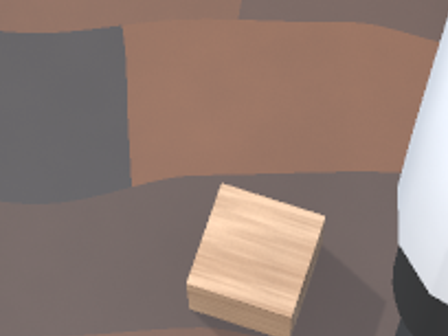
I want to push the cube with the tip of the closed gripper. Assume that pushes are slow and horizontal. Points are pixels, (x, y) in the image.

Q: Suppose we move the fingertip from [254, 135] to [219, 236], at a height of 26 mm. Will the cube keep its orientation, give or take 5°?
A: No
